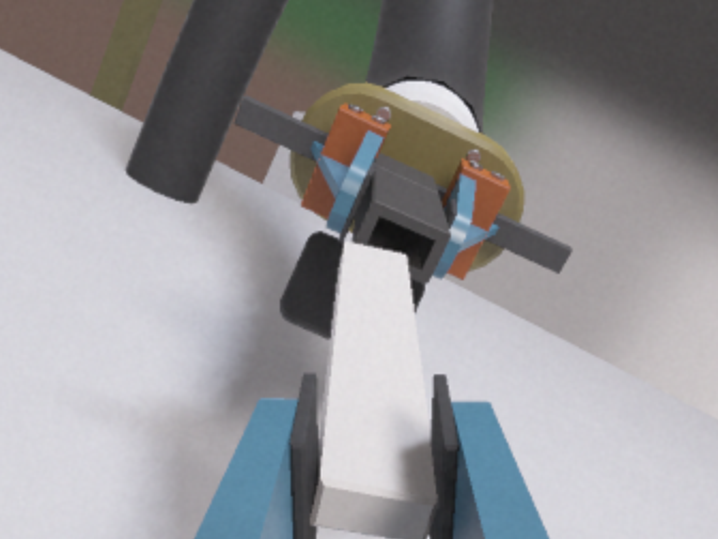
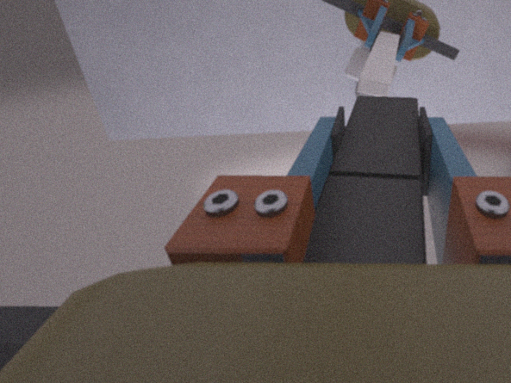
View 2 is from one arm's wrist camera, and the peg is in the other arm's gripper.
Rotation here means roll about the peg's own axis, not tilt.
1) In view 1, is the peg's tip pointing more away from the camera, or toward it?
away

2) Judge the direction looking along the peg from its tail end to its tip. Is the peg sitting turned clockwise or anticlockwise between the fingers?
clockwise
